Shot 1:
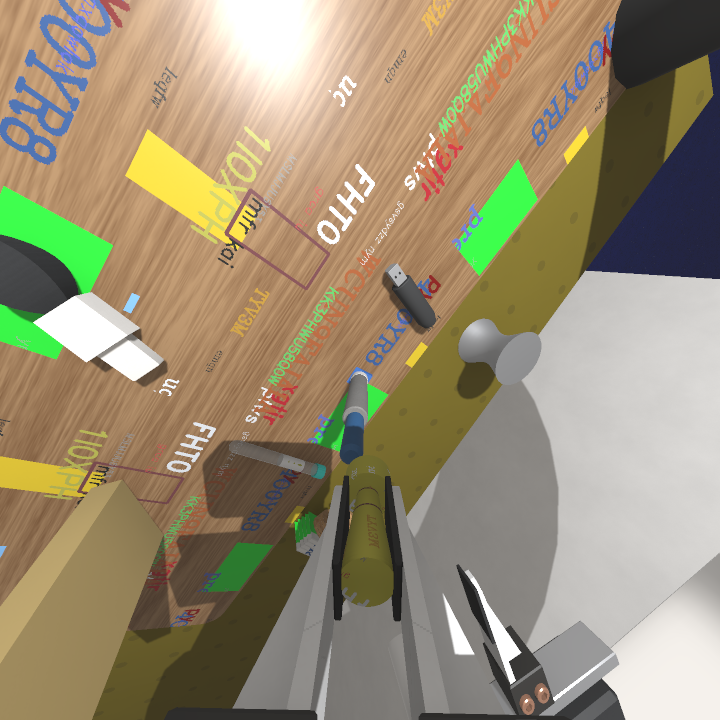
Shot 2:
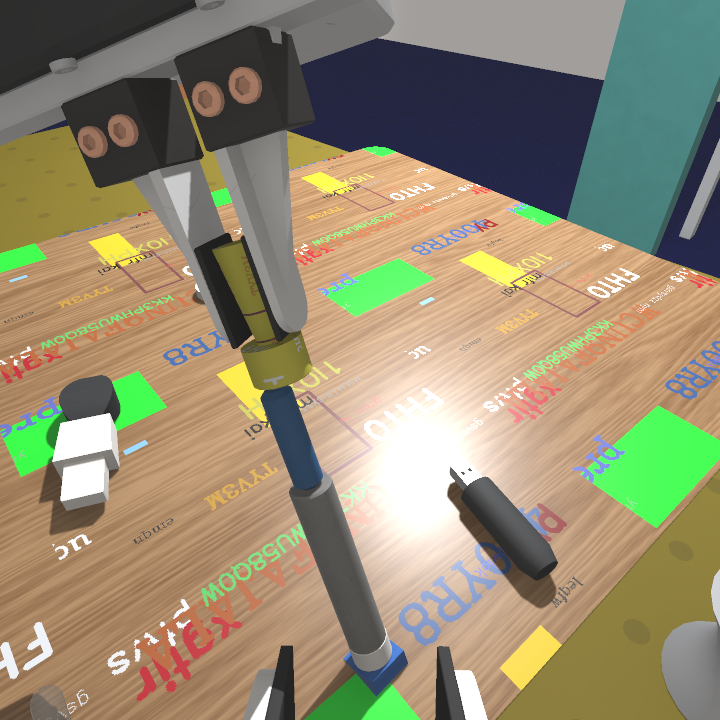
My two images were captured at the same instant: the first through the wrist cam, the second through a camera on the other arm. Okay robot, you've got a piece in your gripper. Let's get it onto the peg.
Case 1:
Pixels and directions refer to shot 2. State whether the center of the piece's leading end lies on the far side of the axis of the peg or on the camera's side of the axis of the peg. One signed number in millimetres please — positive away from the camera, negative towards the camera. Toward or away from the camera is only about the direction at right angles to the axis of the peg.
-6.4
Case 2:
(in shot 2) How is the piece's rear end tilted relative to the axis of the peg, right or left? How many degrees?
right, 1 degree
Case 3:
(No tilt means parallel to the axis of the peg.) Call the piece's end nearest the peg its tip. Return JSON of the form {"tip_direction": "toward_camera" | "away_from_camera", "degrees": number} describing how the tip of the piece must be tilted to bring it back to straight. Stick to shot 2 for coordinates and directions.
{"tip_direction": "away_from_camera", "degrees": 3}
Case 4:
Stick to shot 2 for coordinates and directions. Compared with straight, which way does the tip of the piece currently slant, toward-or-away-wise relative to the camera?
Toward the camera
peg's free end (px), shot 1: (351, 457)
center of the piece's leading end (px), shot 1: (368, 475)
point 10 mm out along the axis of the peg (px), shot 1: (349, 476)
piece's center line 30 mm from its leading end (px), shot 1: (367, 565)
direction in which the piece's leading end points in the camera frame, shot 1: [0.03, -0.14, 0.99]
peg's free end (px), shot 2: (274, 388)
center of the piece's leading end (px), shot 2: (283, 376)
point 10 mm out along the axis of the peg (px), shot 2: (261, 352)
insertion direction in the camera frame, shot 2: [0.27, 0.89, 0.37]
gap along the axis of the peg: 4.4 mm
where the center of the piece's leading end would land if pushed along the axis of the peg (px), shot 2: (289, 392)
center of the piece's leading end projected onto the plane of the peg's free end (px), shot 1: (367, 466)
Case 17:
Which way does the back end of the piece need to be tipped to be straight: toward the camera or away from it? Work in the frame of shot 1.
The back end needs to be tipped away from the camera.
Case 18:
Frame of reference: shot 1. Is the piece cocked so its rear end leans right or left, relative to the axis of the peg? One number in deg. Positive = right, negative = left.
-1
